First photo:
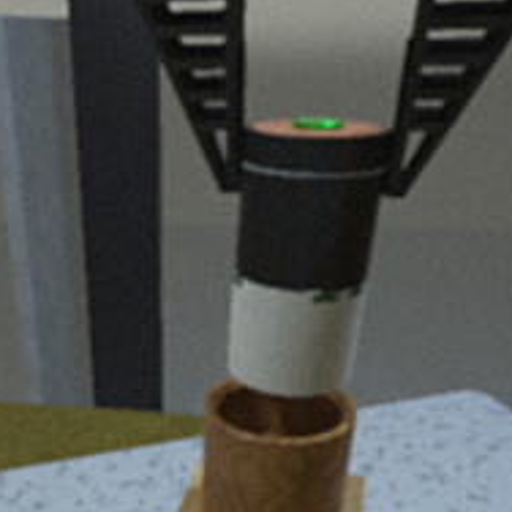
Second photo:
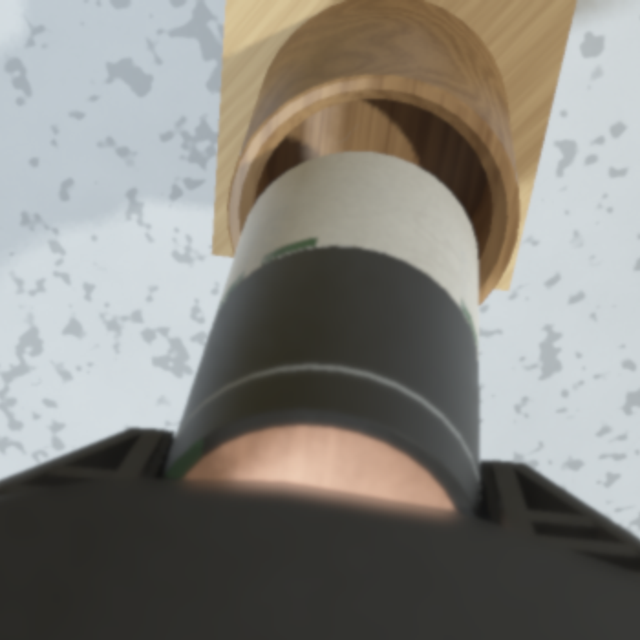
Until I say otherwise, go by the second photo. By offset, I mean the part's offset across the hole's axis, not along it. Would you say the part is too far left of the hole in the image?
Yes

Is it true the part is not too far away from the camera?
No
